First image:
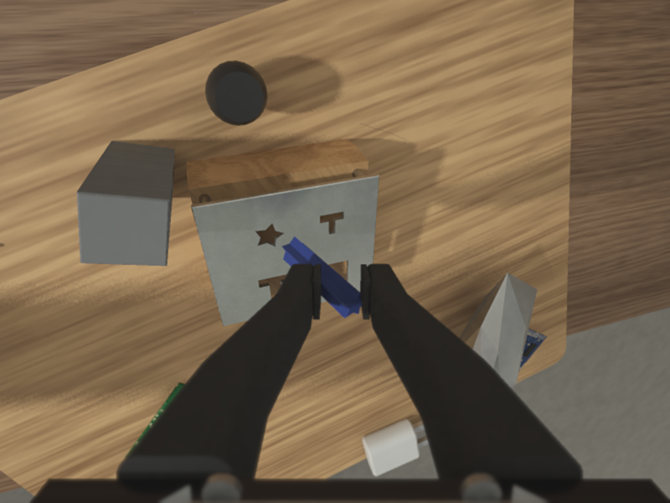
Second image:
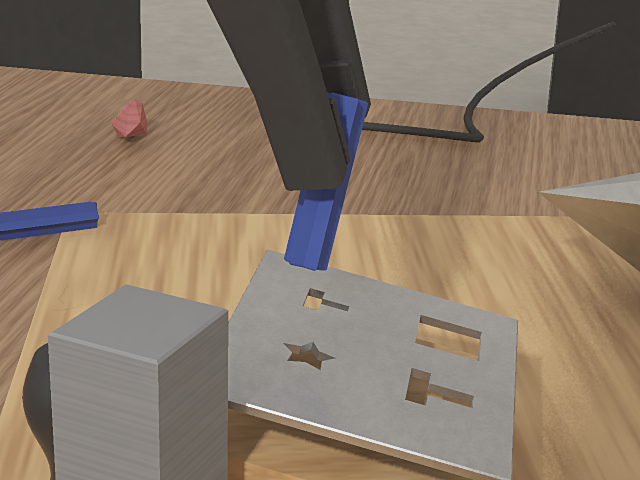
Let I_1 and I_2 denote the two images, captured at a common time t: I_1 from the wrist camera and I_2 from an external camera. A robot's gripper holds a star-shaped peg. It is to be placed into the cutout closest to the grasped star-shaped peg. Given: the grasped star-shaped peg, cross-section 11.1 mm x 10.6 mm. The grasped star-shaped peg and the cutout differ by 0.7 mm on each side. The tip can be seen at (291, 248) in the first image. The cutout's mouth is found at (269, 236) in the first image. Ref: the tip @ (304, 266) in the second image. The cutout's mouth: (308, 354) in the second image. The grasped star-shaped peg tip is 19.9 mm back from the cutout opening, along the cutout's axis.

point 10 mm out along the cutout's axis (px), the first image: (273, 249)
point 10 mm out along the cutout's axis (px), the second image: (317, 319)
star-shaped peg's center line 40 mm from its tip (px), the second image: (343, 108)
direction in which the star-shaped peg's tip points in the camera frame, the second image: [-0.24, 0.97, 0.08]
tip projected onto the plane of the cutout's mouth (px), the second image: (286, 335)
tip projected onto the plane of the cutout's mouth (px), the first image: (281, 221)

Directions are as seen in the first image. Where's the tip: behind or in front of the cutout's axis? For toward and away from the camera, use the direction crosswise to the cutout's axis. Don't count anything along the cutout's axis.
in front

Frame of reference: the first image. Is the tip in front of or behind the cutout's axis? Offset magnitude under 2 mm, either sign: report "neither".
in front

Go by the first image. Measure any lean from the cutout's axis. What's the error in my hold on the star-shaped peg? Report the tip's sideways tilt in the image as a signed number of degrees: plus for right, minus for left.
-19°

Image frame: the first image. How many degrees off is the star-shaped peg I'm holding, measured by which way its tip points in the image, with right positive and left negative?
-19°

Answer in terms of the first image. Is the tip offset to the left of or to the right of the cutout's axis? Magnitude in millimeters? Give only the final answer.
right, 7.5 mm

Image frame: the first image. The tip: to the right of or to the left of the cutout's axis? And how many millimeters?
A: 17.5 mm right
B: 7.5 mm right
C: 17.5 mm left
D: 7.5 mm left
B
